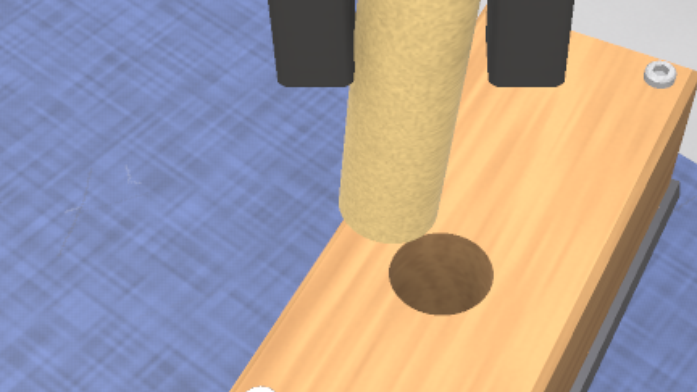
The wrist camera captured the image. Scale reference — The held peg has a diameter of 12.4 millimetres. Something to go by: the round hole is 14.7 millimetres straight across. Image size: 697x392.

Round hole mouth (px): (441, 273)
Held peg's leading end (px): (388, 205)
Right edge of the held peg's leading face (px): (437, 209)
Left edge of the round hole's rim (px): (388, 272)
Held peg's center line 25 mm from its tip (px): (411, 45)
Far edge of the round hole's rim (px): (441, 233)
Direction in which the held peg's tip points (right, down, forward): [-0.12, 0.51, 0.85]
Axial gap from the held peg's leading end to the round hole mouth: 18 mm
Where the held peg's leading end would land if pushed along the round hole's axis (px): (389, 295)
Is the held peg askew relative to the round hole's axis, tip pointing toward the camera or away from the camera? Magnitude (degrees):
0°
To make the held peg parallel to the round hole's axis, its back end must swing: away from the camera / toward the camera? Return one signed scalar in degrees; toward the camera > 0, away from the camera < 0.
0
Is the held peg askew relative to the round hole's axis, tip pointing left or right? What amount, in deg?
Left, 6°
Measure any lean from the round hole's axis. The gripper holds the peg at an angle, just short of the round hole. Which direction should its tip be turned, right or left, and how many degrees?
Right, 6 degrees
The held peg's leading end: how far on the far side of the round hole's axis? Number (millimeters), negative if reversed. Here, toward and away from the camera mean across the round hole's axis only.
-4
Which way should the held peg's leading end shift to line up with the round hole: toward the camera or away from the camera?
Away
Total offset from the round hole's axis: 8 mm
